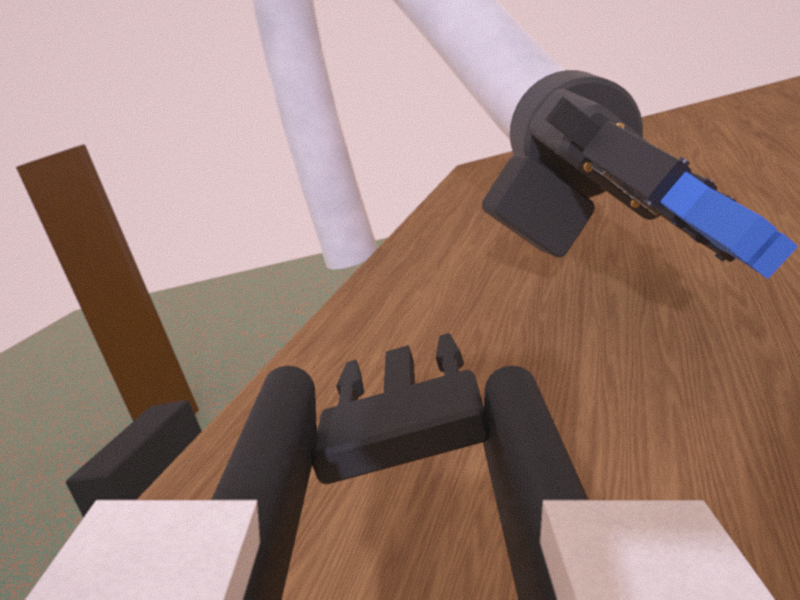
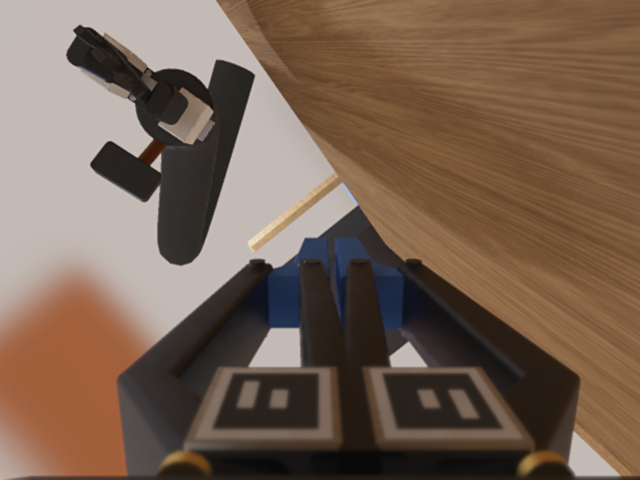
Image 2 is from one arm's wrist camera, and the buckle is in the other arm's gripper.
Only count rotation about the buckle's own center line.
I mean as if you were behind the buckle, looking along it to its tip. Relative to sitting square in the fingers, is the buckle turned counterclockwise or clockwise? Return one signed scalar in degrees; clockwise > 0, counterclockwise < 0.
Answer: -16.9
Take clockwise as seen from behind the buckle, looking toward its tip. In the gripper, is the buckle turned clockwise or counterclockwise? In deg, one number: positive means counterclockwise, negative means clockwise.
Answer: 16.9
